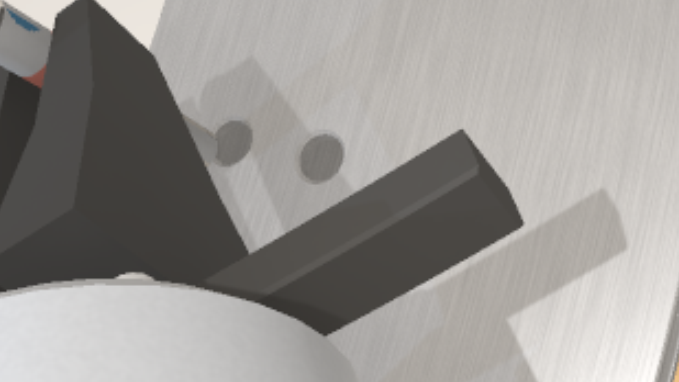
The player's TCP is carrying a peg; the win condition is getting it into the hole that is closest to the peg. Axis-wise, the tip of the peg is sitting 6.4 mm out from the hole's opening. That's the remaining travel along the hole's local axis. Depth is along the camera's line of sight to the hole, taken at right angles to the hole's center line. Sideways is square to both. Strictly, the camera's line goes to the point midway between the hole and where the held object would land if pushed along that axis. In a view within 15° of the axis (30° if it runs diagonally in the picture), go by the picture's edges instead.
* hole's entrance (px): (229, 141)
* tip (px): (199, 151)
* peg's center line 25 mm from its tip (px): (116, 101)
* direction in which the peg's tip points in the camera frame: [0.58, 0.36, 0.73]
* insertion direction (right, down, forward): [0.59, 0.34, 0.73]
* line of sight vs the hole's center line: 37°
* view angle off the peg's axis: 38°
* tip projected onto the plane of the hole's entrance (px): (218, 161)

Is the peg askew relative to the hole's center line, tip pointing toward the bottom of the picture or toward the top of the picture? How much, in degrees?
1° down

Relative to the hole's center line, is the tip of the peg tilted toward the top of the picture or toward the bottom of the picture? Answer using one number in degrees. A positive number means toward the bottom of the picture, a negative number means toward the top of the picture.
1

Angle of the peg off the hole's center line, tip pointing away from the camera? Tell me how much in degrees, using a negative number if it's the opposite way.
0

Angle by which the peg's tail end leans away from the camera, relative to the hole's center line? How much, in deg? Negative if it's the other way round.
0
